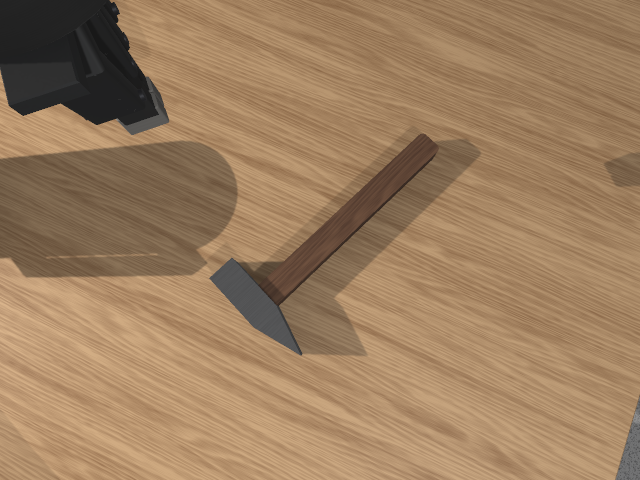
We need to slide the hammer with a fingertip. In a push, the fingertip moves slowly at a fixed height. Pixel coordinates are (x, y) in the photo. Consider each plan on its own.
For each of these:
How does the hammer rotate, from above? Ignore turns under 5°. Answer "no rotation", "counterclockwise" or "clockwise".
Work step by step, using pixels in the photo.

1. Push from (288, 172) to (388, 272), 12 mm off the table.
Center of mass: (266, 292)
Looking along the push, its line passes 75 mm left of the center of mass.
Pushing on the left turns it clockwise.
Answer: clockwise

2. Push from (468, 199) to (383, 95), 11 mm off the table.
Center of mass: (266, 292)
Looking along the push, its line passes 166 mm right of the center of mass.
Pushing on the right turns it counterclockwise.
Answer: counterclockwise

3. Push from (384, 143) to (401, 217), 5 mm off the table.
Center of mass: (266, 292)
Looking along the push, its line passes 111 mm left of the center of mass.
Pushing on the left turns it clockwise.
Answer: clockwise

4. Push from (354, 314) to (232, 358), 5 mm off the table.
Center of mass: (266, 292)
Looking along the push, its line passes 37 mm left of the center of mass.
Pushing on the left turns it clockwise.
Answer: clockwise

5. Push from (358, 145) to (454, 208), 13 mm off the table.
Center of mass: (266, 292)
Looking along the push, its line passes 134 mm left of the center of mass.
Pushing on the left turns it clockwise.
Answer: clockwise

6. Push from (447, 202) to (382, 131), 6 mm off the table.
Center of mass: (266, 292)
Looking along the push, its line passes 152 mm right of the center of mass.
Pushing on the right turns it counterclockwise.
Answer: counterclockwise

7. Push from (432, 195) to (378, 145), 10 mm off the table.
Center of mass: (266, 292)
Looking along the push, its line passes 143 mm right of the center of mass.
Pushing on the right turns it counterclockwise.
Answer: counterclockwise

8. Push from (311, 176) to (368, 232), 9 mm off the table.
Center of mass: (266, 292)
Looking along the push, its line passes 87 mm left of the center of mass.
Pushing on the left turns it clockwise.
Answer: clockwise
